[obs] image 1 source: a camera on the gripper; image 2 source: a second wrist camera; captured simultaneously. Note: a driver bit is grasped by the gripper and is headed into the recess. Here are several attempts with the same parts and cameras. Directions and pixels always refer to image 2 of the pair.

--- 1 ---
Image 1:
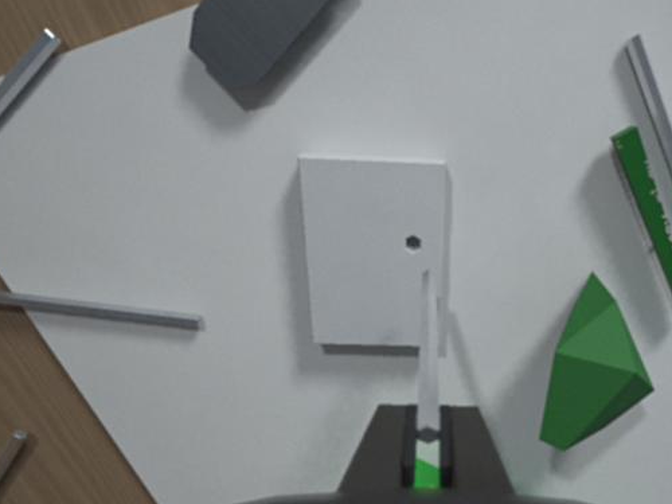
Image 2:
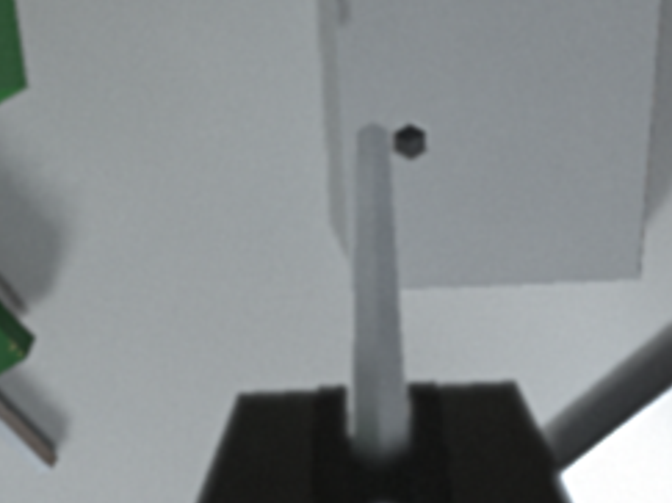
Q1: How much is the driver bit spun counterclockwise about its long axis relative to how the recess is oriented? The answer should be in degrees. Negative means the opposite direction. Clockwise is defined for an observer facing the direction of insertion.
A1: 0

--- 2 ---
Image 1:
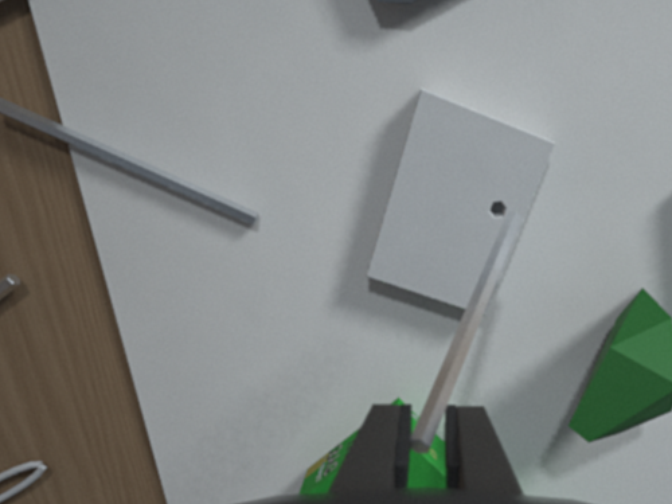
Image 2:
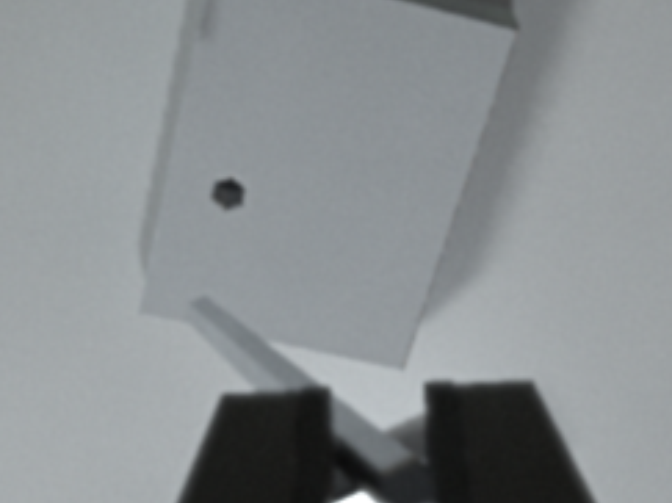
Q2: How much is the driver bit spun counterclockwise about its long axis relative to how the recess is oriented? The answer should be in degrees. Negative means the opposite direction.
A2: +3
